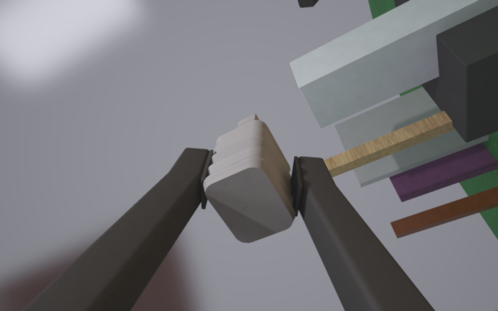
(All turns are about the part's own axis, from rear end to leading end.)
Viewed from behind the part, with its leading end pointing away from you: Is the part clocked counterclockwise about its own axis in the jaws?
Yes
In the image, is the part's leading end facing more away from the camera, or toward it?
Away
